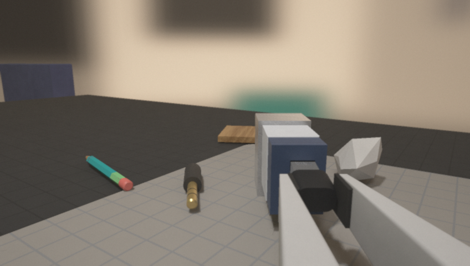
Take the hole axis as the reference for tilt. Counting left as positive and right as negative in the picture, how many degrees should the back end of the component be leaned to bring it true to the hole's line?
-2°
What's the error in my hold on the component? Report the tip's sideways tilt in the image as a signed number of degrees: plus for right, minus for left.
2°
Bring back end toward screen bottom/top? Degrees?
Toward screen top, 4°
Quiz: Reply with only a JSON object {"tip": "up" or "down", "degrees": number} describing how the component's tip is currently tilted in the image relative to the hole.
{"tip": "up", "degrees": 4}
